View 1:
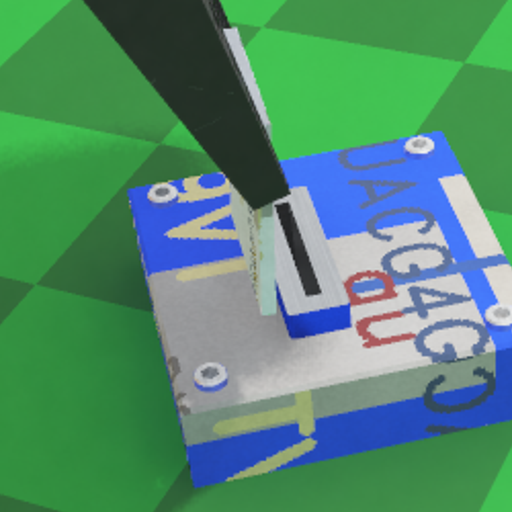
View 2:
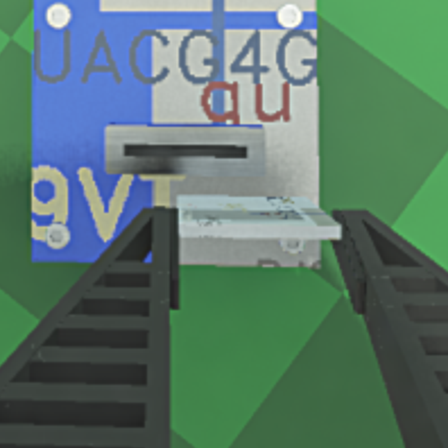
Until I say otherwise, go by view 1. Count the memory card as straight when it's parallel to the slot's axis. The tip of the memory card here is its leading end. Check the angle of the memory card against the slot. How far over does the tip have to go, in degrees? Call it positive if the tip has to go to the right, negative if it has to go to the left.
+4°

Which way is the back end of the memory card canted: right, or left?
It's canted right.

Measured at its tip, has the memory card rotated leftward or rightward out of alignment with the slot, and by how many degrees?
Leftward, 4°

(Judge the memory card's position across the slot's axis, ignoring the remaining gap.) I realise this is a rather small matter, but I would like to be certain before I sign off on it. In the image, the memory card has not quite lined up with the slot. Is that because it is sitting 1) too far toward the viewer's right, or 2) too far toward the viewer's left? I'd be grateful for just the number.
2

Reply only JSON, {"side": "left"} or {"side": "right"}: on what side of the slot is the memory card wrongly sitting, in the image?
{"side": "left"}

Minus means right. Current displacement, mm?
6.9 mm

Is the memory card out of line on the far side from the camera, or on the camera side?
On the camera side, 11.5 mm.
